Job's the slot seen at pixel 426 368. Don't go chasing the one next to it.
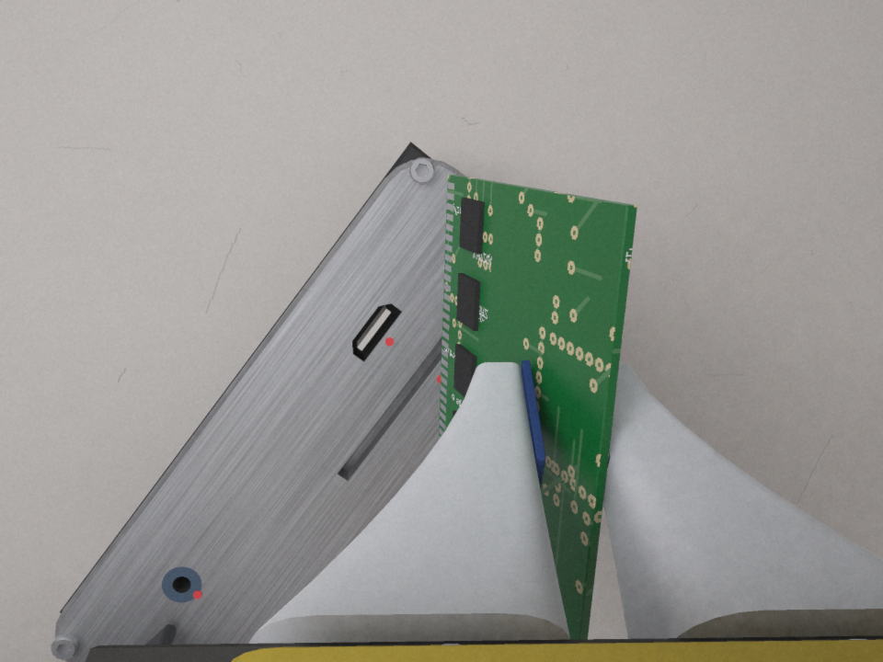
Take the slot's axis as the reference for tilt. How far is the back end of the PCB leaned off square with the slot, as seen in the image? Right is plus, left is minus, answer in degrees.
14°
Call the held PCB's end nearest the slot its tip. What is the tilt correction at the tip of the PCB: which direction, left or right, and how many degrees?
Right, 14°
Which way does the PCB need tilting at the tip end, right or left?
Right
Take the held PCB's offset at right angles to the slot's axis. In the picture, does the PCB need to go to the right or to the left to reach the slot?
It needs to go to the left.
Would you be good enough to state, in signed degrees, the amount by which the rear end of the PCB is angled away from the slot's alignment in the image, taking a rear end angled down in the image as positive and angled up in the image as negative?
+8°
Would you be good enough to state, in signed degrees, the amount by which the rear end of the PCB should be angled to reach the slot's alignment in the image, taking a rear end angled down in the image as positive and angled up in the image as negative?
-8°
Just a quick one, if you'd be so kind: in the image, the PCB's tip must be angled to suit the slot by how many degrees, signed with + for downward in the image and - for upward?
+8°
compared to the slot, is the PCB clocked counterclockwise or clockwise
counterclockwise
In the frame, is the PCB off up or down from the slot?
up
